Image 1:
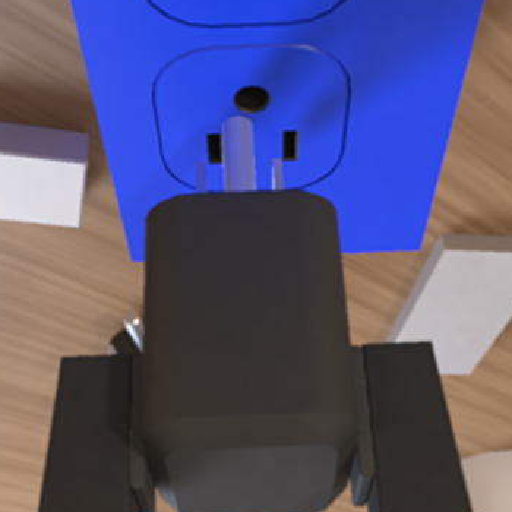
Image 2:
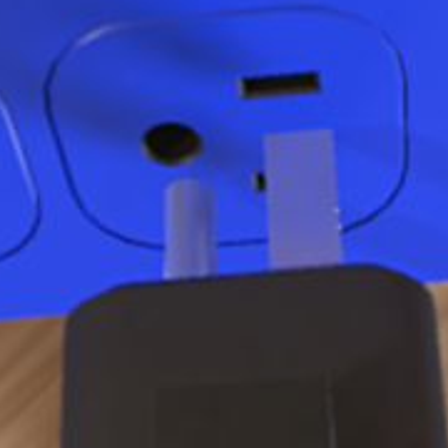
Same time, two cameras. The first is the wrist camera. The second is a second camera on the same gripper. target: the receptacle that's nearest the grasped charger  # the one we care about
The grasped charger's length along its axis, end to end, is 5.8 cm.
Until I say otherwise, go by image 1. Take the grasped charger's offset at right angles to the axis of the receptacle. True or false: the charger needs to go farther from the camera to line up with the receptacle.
False

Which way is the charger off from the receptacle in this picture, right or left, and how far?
Left, 2.5 mm

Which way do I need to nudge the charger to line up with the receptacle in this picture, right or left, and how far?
Right, 2.5 mm

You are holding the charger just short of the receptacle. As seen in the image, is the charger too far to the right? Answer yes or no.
No
